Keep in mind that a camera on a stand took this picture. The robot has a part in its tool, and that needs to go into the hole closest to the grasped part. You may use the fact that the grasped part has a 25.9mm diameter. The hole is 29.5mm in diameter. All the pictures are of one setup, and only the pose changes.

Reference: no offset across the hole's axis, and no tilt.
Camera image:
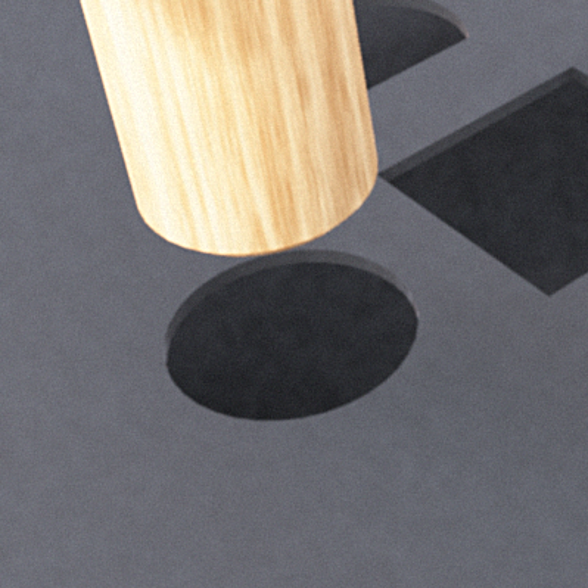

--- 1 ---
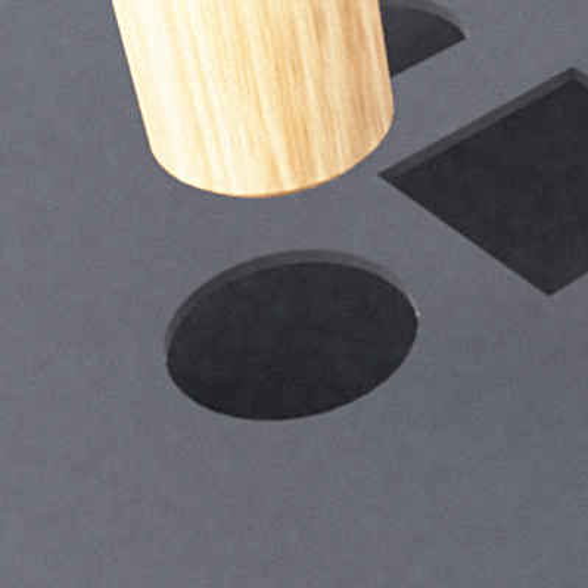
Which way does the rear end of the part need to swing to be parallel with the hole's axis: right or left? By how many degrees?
0 degrees
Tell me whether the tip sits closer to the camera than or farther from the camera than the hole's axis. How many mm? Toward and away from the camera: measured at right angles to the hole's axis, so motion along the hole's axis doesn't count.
2.1 mm farther
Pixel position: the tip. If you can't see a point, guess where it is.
x=275, y=134

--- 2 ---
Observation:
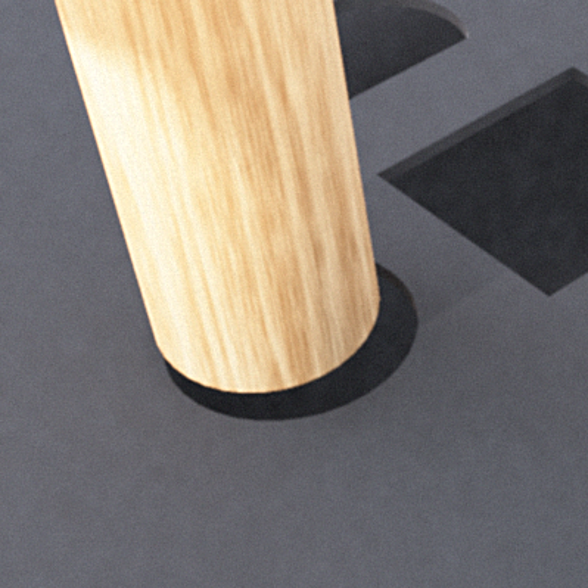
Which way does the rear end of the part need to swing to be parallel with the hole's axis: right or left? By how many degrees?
0 degrees
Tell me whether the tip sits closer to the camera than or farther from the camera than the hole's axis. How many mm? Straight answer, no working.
1.5 mm farther
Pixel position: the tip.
x=269, y=318

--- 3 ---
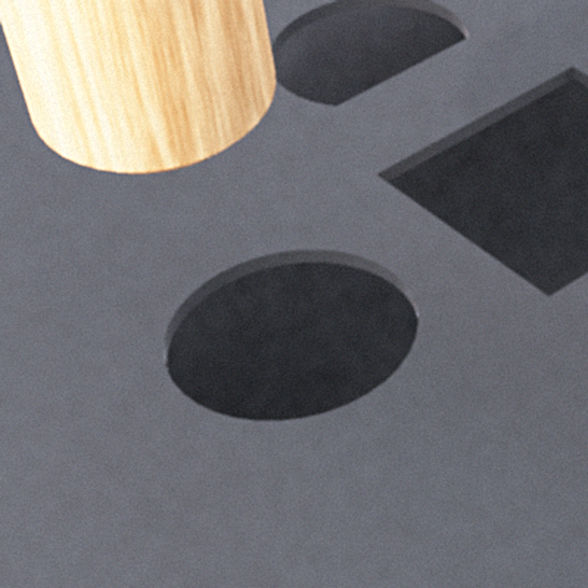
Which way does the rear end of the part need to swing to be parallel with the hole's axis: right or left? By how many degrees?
1 degree left
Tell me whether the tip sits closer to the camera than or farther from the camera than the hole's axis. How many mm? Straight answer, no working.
8.7 mm farther
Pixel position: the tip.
x=157, y=104

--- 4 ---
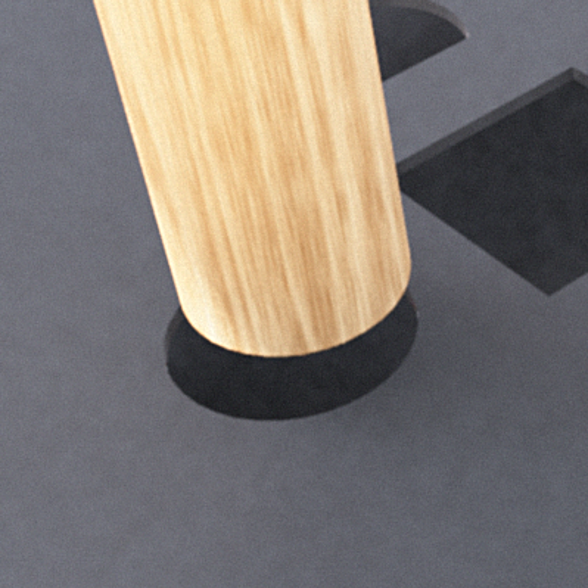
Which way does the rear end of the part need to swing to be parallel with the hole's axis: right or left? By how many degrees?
1 degree right
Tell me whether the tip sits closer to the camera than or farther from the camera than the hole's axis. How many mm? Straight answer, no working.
1.1 mm closer
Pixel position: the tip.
x=298, y=288

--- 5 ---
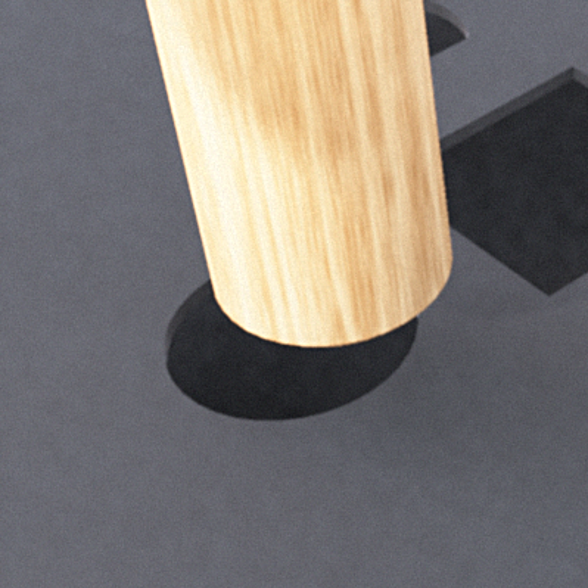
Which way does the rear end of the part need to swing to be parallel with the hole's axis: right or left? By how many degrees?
1 degree left
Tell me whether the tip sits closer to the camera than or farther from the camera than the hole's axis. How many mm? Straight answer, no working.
7.0 mm closer
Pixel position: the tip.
x=335, y=279

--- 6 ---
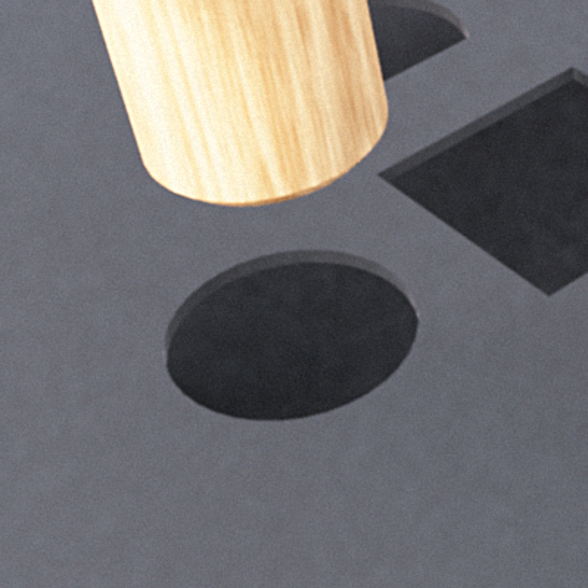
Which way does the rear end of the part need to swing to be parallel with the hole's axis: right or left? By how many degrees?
2 degrees right
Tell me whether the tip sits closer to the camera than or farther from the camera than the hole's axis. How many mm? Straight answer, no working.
1.3 mm closer
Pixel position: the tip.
x=269, y=143

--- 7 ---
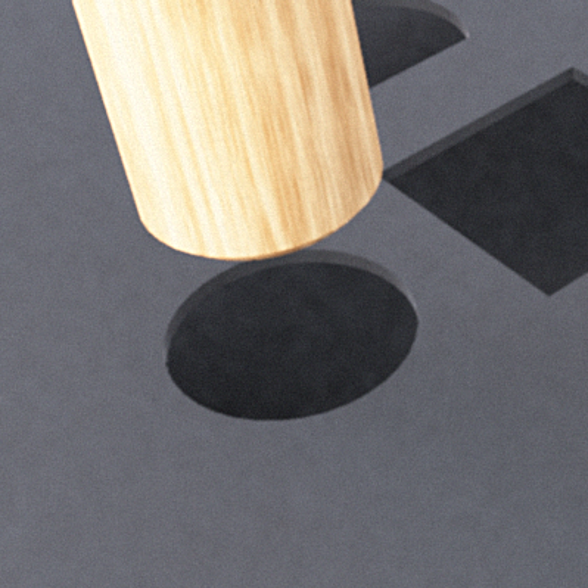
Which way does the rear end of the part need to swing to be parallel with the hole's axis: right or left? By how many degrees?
2 degrees right
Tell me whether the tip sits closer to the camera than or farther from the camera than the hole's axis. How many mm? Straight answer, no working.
3.9 mm closer
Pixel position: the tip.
x=264, y=195
